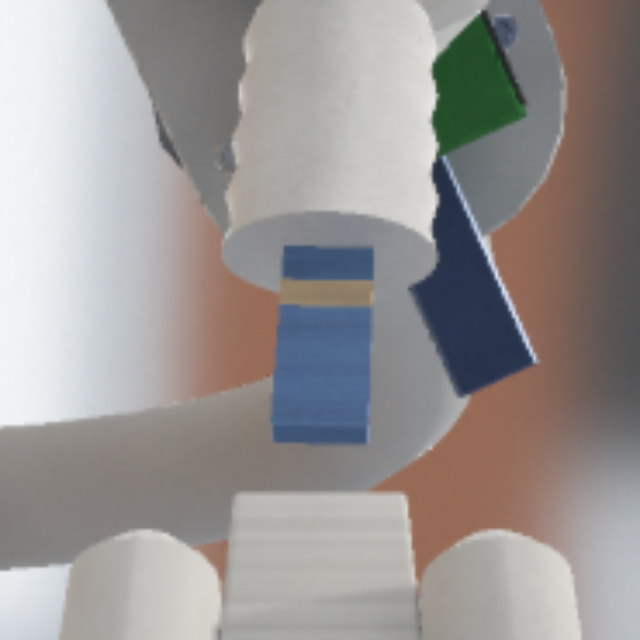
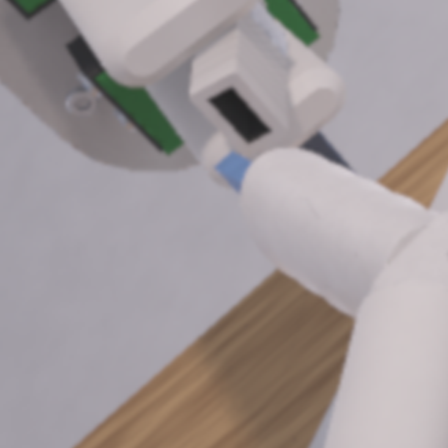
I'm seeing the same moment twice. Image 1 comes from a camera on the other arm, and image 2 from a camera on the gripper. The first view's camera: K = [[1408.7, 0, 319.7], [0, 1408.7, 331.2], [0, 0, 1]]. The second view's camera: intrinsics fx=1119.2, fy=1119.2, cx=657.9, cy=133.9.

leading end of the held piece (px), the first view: (319, 435)
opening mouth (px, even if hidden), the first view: (320, 536)
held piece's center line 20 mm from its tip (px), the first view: (331, 211)
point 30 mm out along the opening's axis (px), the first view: (320, 338)
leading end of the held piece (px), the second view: (241, 180)
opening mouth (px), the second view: (240, 115)
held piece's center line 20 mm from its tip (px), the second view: (330, 230)
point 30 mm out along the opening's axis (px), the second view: (234, 293)
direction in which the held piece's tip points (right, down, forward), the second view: [-0.68, -0.21, 0.71]
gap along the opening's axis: 12.5 mm
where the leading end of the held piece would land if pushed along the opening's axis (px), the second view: (243, 114)
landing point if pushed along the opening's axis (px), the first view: (319, 531)
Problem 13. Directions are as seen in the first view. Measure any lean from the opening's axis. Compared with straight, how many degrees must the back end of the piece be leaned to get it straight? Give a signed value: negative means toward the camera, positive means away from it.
+31.6°
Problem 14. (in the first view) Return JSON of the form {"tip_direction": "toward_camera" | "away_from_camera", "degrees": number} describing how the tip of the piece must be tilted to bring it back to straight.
{"tip_direction": "toward_camera", "degrees": 31.6}
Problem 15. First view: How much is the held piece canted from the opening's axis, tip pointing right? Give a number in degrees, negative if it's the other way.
-2.5
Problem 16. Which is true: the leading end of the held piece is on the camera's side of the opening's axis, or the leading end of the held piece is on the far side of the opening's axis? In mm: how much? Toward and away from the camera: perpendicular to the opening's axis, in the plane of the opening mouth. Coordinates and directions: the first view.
0.4 mm to the camera's side
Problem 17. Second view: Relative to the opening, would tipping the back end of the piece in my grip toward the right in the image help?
No
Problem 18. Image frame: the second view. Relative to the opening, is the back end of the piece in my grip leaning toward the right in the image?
Yes
